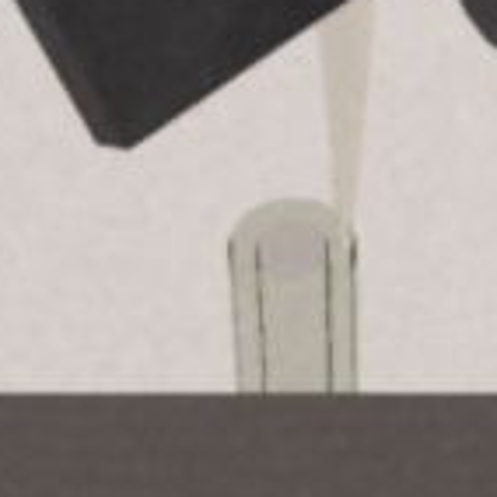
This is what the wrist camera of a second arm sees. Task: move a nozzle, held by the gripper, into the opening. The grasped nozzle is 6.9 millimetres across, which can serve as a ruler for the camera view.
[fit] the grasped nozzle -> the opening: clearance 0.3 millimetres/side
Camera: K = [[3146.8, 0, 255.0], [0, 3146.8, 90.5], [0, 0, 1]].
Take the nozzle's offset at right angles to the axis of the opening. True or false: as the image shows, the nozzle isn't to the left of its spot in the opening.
True
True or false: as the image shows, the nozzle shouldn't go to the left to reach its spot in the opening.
False
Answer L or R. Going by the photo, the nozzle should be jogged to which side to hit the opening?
L
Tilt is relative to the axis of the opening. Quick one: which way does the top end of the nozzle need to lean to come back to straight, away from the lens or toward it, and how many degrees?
Away from the lens, 2°
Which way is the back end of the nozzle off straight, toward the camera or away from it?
Toward the camera, by 2°.
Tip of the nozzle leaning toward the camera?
No
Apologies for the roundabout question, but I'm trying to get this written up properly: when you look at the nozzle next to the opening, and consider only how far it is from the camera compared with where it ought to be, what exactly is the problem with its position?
It's too close to the camera
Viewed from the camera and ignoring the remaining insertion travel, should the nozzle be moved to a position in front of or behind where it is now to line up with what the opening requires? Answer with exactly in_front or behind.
behind
